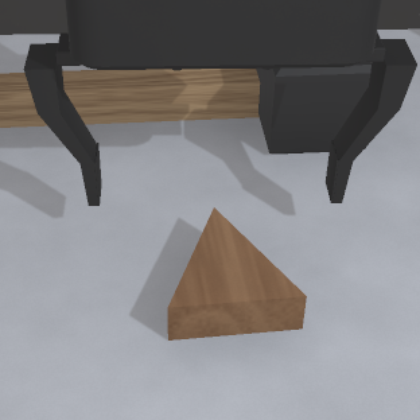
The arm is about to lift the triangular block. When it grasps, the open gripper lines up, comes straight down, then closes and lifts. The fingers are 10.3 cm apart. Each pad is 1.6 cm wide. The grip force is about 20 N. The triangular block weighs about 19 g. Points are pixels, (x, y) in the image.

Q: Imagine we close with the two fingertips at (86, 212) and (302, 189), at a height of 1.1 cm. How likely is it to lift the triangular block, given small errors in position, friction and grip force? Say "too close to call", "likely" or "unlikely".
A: unlikely
